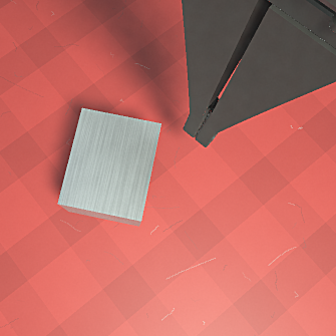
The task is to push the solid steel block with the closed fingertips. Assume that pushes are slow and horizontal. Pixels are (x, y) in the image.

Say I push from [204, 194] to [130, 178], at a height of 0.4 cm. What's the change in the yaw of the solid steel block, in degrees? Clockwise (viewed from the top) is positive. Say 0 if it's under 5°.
0

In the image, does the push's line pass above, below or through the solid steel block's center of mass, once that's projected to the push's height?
Through it

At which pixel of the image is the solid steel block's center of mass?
[112, 170]

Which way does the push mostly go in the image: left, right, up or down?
left
